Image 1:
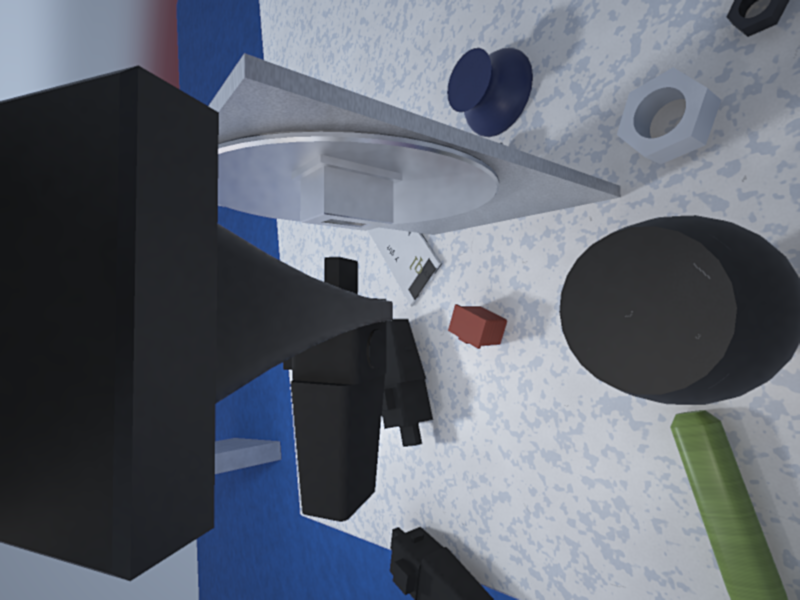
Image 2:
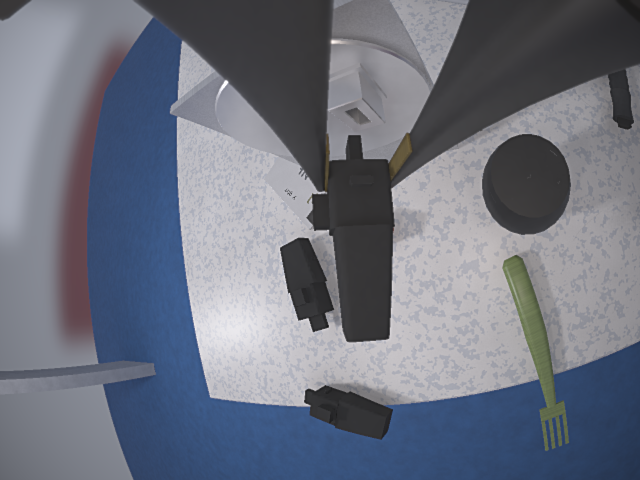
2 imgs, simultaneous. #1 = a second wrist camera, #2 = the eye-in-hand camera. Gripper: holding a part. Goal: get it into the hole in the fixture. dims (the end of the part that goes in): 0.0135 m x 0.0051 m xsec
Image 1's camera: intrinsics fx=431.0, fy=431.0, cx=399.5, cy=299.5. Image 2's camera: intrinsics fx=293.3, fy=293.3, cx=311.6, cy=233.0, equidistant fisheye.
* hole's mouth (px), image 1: (347, 223)
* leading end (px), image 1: (341, 258)
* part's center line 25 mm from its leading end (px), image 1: (341, 338)
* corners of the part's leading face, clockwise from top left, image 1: (324, 256), (339, 256), (357, 260), (344, 261)
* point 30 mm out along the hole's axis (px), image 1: (347, 321)
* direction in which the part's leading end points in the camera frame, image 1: [0.00, -1.00, 0.01]
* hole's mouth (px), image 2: (358, 116)
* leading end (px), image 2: (352, 142)
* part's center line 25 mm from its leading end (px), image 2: (357, 201)
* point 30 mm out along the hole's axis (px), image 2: (365, 185)
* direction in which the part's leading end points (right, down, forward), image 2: [-0.04, -0.99, 0.13]
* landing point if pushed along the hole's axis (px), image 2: (350, 119)
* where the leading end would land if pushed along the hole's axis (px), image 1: (341, 225)
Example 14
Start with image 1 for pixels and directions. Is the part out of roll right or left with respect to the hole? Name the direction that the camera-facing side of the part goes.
right
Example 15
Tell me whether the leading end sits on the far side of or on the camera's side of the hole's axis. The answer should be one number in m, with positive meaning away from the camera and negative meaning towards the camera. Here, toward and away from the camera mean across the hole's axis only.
0.0036
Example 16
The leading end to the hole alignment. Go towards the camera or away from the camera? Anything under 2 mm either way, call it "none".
towards
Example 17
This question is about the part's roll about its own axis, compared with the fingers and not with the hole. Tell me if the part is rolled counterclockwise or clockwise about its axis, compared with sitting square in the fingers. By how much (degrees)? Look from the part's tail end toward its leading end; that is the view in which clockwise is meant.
0°
